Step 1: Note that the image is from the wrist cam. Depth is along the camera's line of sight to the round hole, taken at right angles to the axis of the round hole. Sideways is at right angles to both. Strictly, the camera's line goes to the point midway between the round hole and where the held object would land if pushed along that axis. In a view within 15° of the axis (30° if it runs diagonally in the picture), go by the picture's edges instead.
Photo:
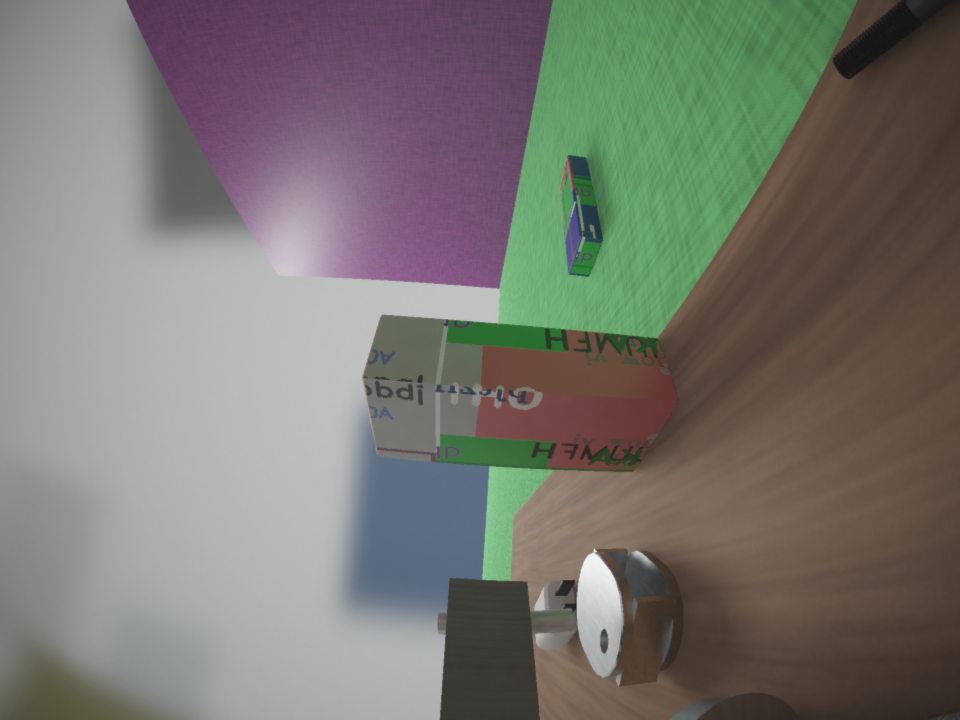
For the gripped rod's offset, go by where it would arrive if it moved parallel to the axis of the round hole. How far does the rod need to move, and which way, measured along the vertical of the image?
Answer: 7.1 mm toward the bottom
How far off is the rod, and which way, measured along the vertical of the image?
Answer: 7.1 mm toward the top
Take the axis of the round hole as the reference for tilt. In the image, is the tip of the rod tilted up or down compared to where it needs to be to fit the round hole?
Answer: up
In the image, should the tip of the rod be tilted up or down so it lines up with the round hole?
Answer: down
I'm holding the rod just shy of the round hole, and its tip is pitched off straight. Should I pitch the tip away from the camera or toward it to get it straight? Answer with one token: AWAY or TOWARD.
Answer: AWAY
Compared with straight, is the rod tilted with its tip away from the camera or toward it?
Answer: It's tilted with its tip toward the camera.
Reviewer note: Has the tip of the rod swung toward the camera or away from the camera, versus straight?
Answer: The tip has swung 7° toward the camera.
